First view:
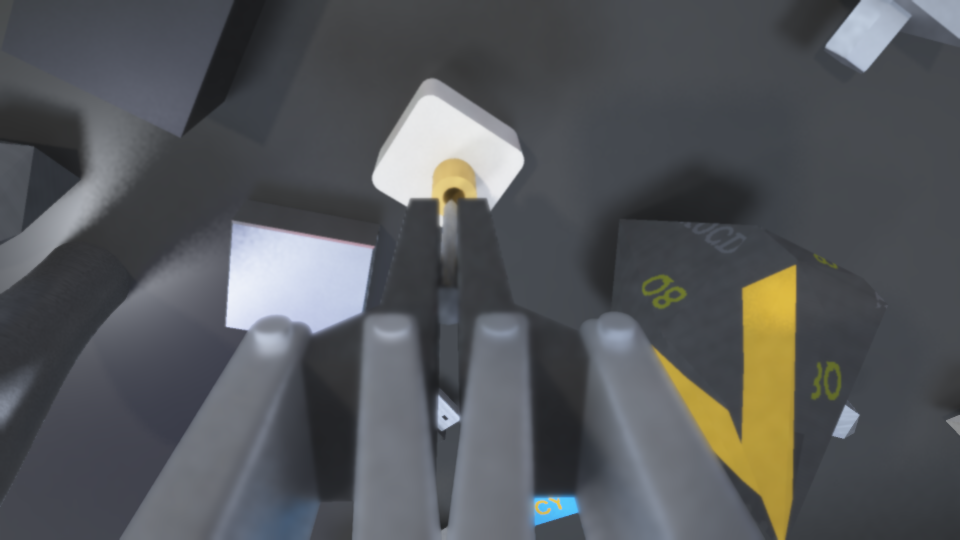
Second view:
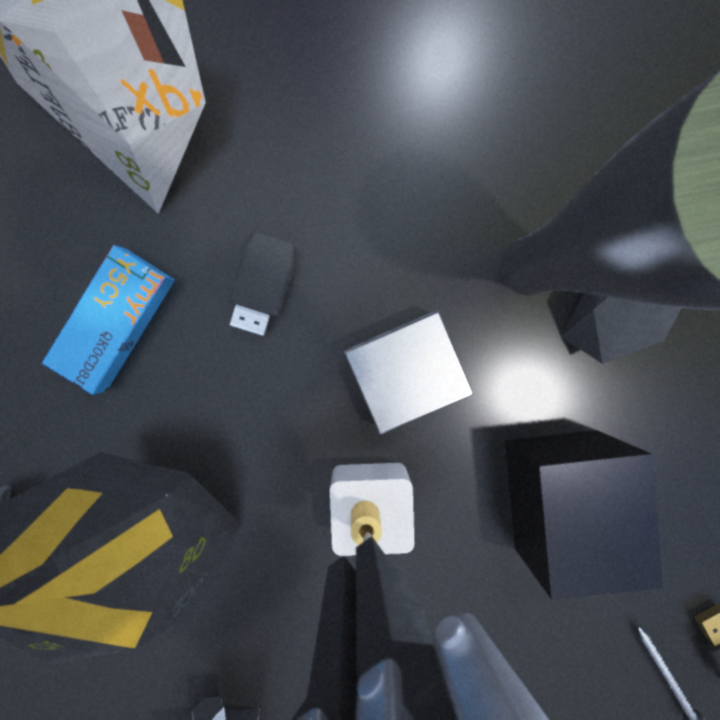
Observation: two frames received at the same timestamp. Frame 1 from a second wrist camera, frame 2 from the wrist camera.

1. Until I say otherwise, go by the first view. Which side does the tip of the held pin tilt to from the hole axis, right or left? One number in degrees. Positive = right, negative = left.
+1
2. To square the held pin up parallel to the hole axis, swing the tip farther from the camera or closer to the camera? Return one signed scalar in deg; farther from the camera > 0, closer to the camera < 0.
+1
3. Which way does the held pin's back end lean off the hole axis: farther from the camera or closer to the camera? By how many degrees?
farther, 1°
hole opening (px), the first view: (454, 198)
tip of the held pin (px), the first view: (451, 200)
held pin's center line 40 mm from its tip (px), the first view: (448, 281)
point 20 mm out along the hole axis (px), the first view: (454, 231)
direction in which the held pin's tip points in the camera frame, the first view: [-0.02, -0.48, 0.88]
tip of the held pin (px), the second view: (367, 532)
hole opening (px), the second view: (366, 531)
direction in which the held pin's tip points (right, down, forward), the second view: [-0.01, -0.03, 1.00]
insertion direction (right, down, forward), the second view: [-0.01, -0.06, 1.00]
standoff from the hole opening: 1.4 mm
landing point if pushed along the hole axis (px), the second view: (367, 530)
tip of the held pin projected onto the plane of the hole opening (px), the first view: (451, 198)
